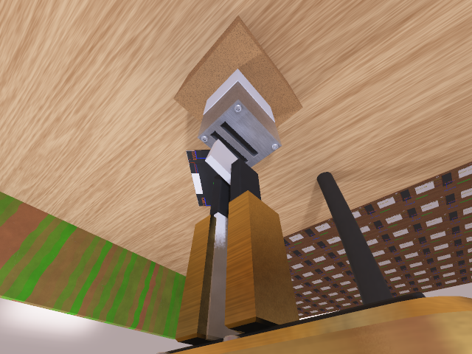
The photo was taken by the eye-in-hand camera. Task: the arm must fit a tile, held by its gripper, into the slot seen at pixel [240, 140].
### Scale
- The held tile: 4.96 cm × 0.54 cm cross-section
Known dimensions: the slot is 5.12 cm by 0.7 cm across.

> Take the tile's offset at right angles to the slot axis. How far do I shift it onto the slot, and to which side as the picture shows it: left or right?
5.9 mm to the right
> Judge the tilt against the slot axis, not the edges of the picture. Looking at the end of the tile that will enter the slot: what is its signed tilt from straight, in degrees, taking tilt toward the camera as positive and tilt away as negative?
-21°
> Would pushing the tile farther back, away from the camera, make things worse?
Yes
